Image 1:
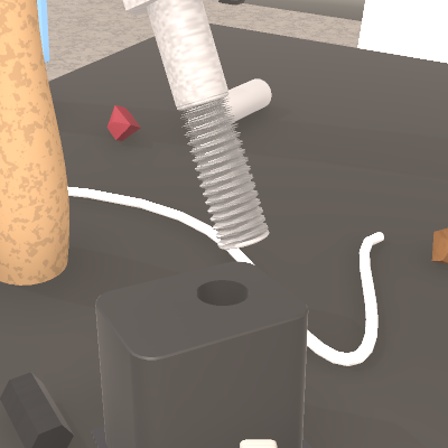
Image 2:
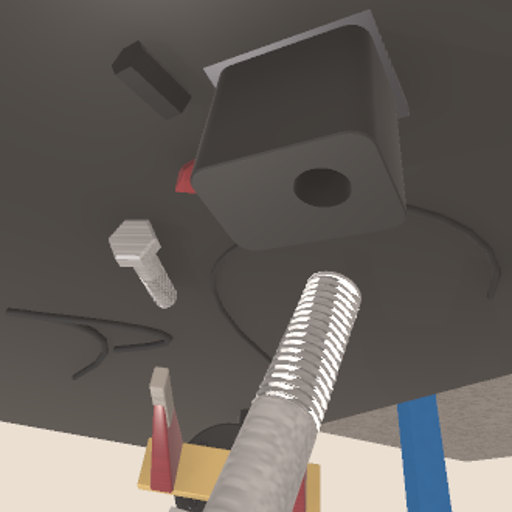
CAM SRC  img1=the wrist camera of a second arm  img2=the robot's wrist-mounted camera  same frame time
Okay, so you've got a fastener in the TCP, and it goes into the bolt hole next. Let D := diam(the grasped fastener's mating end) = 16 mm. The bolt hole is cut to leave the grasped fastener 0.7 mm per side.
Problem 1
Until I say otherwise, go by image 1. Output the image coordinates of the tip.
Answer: (244, 240)
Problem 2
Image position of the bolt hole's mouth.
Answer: (222, 292)
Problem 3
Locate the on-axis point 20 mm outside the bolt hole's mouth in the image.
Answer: (222, 236)
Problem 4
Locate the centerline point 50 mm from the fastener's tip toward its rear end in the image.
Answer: (195, 74)
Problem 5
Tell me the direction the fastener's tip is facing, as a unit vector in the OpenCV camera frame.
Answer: [0.29, 0.95, 0.12]
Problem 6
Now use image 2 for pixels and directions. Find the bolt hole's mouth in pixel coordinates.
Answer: (322, 188)
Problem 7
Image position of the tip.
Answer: (334, 291)
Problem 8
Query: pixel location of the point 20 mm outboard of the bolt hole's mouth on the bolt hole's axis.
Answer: (319, 242)
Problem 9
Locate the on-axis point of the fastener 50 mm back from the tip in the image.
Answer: (271, 450)
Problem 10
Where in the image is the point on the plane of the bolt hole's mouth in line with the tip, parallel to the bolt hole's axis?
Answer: (335, 222)
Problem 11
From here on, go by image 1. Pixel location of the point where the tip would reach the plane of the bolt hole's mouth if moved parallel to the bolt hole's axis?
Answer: (243, 316)
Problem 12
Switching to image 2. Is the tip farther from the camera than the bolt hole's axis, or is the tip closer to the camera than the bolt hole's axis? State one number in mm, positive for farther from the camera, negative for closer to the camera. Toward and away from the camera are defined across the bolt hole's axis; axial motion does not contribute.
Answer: 16
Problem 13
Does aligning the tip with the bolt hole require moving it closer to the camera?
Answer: yes
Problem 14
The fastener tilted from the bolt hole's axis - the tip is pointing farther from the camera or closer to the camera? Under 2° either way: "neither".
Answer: farther
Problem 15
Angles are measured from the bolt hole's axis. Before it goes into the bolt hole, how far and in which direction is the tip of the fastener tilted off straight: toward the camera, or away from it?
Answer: 13° away from the camera
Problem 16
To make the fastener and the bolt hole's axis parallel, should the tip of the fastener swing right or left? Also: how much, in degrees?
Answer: left, 15°
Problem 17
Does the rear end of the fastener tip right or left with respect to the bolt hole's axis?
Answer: left
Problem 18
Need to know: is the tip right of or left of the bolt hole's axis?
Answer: right
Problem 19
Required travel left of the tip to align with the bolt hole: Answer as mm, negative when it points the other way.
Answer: 4
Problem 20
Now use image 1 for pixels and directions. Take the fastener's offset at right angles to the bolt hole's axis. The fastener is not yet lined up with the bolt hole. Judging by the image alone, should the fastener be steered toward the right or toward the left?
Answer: Toward the left
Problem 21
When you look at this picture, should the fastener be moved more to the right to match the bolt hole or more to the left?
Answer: left
